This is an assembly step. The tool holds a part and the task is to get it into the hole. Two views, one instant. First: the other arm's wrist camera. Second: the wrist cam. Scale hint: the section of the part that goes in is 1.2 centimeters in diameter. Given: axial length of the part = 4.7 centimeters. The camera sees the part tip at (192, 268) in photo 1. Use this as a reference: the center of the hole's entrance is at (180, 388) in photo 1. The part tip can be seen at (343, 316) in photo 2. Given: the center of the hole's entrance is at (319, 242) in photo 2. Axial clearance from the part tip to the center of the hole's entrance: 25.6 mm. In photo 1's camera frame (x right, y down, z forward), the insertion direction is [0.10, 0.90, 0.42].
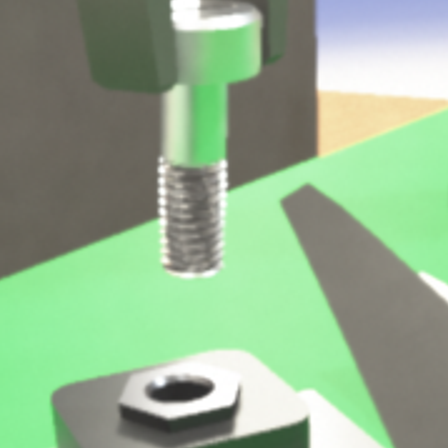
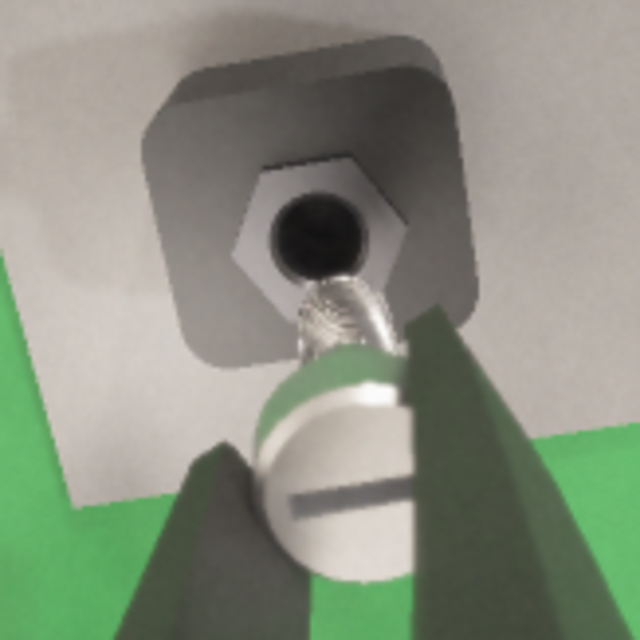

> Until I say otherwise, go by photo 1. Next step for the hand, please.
Swing the part's rear end 4° to the left and 3° away from the viewer, pivoting on its tip. Shift the part 4.1 mm to the left and 2.1 mm away from the viewer. Then guide it straight in.
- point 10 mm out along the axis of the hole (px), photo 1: (176, 342)
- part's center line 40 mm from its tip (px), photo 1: (193, 50)
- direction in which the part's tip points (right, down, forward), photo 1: [0.03, 0.88, 0.48]
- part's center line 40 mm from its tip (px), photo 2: (362, 463)
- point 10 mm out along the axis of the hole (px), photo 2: (317, 261)
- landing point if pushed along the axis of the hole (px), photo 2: (344, 261)
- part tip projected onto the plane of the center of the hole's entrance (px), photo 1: (201, 391)
